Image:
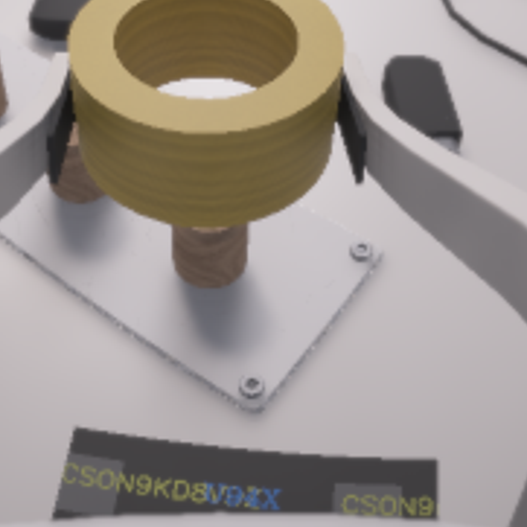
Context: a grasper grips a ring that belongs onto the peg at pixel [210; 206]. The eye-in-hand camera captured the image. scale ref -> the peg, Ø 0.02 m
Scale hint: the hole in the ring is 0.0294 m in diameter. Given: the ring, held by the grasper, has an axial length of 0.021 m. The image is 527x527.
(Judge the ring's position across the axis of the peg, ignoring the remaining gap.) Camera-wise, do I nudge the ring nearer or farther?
farther
